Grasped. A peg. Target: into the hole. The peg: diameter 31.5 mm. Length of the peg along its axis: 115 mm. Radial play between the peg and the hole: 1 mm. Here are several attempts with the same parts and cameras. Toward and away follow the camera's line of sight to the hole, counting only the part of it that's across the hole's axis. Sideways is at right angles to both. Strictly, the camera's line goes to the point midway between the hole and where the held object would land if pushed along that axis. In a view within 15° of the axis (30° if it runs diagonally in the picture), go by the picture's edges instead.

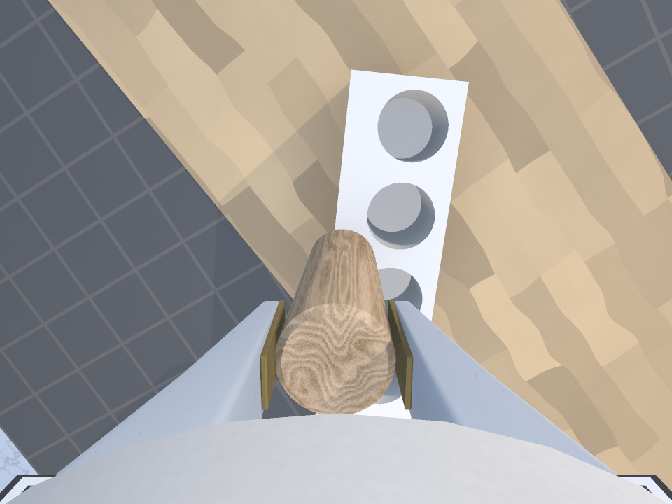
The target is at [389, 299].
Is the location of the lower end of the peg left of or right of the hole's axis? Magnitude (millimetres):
left, 21.2 mm
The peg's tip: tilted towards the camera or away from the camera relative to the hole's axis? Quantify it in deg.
away, 1°
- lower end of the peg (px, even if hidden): [342, 260]

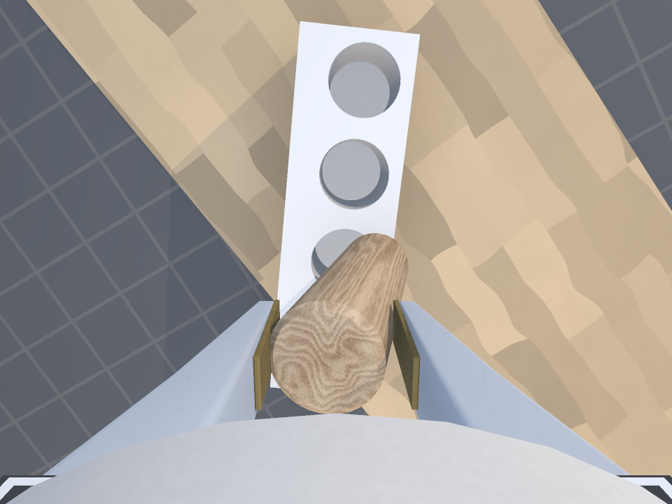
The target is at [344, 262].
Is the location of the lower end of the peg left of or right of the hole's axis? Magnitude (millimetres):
right, 14.8 mm
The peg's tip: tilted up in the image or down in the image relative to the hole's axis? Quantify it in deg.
0°
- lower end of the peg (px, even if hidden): [375, 264]

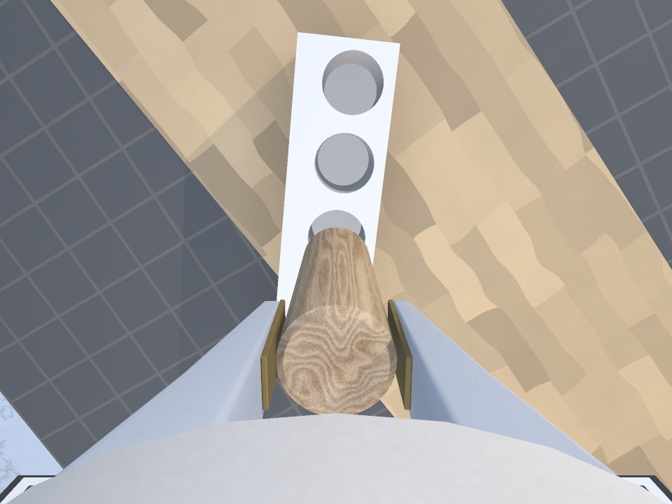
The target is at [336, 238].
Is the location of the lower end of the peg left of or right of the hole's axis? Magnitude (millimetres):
0.0 mm
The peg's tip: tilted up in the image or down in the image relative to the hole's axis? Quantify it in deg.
0°
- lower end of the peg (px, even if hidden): [336, 258]

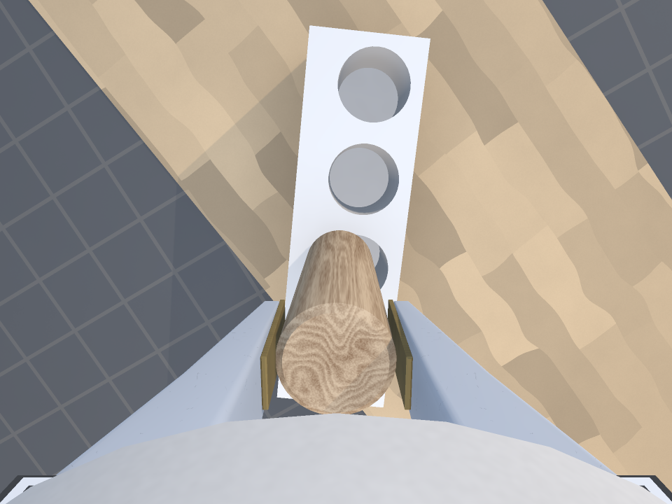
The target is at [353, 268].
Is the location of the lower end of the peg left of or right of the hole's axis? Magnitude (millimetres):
left, 7.0 mm
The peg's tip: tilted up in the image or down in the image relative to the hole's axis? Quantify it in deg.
up, 2°
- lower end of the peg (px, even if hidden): [339, 261]

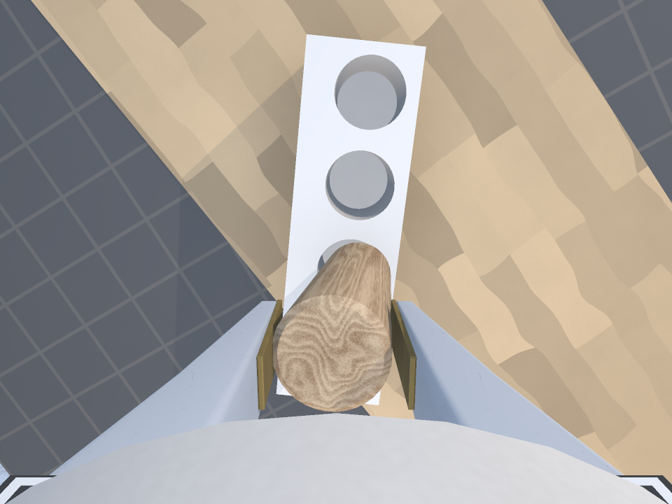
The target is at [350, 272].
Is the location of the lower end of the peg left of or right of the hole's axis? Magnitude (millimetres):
right, 3.8 mm
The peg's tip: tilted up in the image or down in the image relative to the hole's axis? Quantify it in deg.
down, 4°
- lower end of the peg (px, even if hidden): [358, 274]

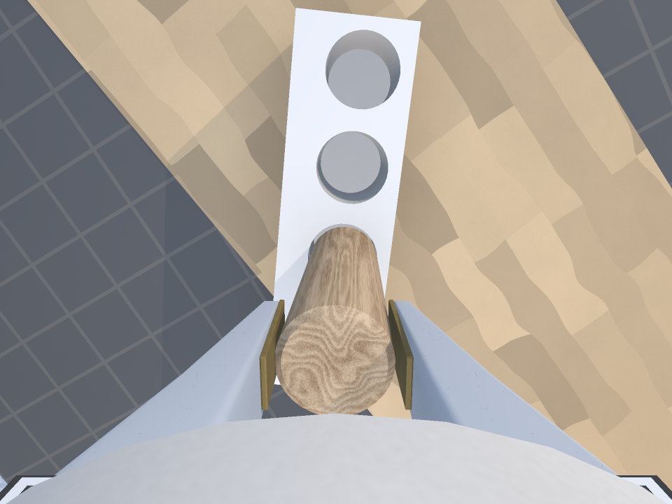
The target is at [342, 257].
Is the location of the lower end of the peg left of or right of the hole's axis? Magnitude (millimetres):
right, 0.7 mm
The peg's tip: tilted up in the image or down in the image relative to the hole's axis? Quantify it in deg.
0°
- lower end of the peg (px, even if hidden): [344, 258]

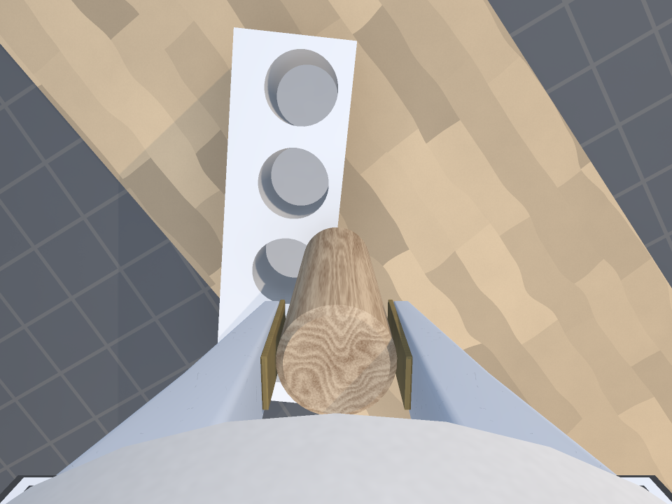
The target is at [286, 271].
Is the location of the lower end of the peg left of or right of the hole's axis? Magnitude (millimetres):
right, 24.7 mm
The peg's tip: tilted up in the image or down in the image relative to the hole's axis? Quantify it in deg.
0°
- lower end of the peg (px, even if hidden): [336, 258]

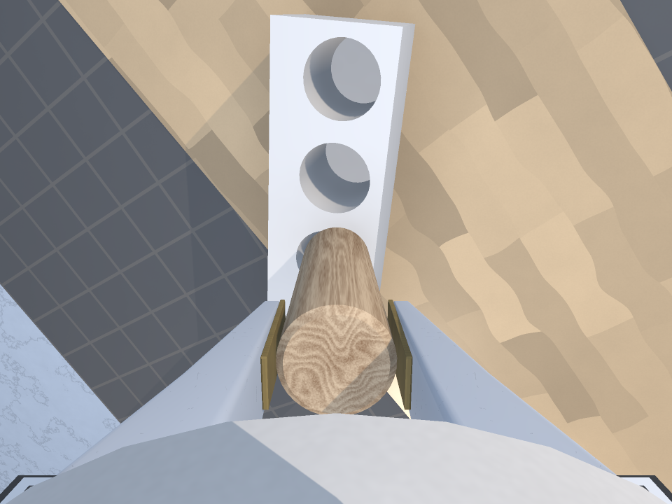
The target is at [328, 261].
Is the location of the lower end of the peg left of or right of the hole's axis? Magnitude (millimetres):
right, 2.9 mm
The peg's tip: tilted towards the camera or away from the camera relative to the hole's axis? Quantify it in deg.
away, 18°
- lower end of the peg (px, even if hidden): [336, 258]
